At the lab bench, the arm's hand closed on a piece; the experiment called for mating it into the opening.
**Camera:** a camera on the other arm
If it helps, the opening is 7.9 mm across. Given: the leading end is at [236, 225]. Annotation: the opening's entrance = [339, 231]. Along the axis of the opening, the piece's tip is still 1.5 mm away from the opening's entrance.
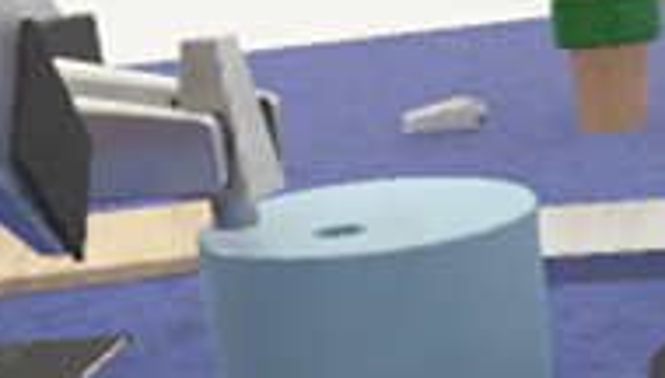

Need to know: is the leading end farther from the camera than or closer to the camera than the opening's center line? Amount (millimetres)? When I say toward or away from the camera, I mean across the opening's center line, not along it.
Hard to tell from this view: somewhere between 3.0 mm farther and 13.0 mm farther. A closer look or another angle would help.
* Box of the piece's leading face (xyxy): [213, 219, 259, 231]
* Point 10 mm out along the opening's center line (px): [330, 163]
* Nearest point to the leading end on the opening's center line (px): [338, 221]
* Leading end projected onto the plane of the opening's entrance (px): [238, 235]
